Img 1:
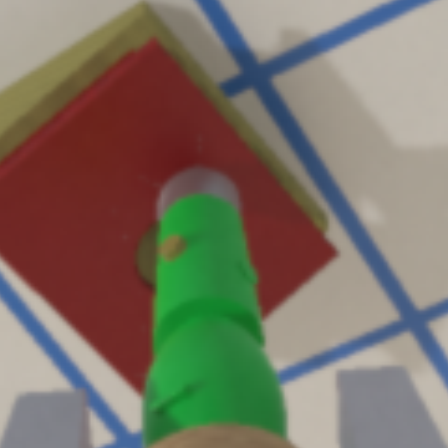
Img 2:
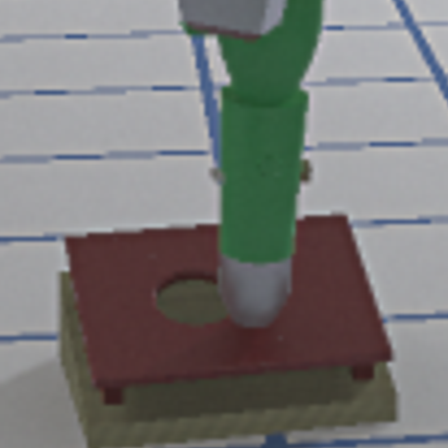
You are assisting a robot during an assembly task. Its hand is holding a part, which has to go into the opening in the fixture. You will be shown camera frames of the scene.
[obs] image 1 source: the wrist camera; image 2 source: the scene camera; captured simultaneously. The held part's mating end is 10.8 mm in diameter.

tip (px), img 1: (198, 186)
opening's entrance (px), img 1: (180, 254)
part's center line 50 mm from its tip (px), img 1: (214, 422)
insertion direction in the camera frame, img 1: [-0.30, -0.30, 0.91]
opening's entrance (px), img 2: (196, 296)
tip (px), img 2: (252, 319)
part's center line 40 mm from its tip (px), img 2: (266, 67)
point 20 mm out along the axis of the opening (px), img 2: (198, 192)
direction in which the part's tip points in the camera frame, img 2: [-0.09, 0.92, 0.39]
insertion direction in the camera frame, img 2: [-0.10, 0.77, 0.62]
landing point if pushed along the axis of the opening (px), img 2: (252, 326)
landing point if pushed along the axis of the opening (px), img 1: (195, 182)
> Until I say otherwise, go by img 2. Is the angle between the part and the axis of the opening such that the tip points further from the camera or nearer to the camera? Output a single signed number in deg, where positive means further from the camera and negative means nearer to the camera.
-16
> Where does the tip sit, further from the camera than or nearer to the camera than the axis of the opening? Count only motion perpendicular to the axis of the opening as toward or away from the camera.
nearer
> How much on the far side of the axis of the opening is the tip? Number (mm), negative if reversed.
-6.8
